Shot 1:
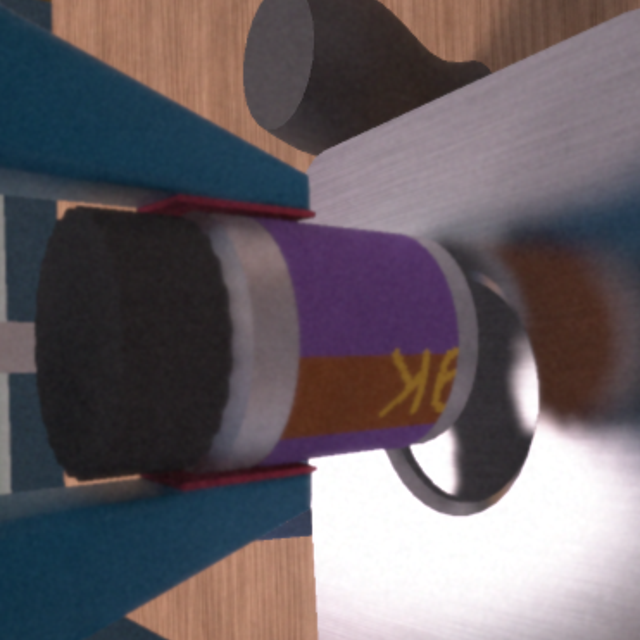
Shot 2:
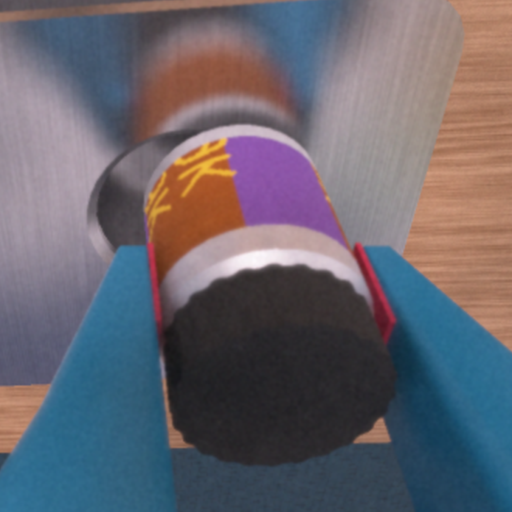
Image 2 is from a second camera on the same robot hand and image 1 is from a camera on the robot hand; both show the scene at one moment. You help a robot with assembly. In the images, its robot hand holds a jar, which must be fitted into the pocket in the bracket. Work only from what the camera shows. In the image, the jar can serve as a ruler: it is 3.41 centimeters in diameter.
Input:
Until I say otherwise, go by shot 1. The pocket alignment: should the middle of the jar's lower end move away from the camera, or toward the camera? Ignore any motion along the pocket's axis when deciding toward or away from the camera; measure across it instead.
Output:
Toward
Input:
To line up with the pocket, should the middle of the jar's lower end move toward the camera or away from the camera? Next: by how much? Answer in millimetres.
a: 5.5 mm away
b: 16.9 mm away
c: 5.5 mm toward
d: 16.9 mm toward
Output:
c
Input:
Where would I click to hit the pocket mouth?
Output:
x=445, y=390
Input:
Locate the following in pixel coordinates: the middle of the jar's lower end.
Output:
x=416, y=340
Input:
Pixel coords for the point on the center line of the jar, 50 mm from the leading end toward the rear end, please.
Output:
x=85, y=343
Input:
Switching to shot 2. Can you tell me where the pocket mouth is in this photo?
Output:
x=184, y=217
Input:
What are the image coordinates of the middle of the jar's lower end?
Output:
x=228, y=197
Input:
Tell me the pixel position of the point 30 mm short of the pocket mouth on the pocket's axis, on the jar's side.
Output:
x=202, y=320
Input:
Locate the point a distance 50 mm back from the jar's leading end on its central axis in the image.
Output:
x=279, y=394
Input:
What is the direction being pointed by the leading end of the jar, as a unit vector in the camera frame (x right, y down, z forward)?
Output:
[0.00, -0.67, 0.74]
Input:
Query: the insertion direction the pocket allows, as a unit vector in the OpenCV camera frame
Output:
[0.00, -0.67, 0.74]
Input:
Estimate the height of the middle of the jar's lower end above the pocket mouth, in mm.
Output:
1.3 mm
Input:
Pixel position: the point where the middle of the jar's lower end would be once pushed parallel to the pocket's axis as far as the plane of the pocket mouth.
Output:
x=227, y=193
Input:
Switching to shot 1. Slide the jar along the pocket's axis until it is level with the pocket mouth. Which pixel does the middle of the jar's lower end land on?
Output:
x=422, y=340
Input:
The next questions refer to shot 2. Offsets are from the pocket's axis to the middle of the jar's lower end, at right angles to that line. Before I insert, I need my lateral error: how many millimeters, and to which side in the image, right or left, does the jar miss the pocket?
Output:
9.4 mm, right
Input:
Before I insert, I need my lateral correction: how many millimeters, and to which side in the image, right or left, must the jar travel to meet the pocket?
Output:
9.4 mm, left
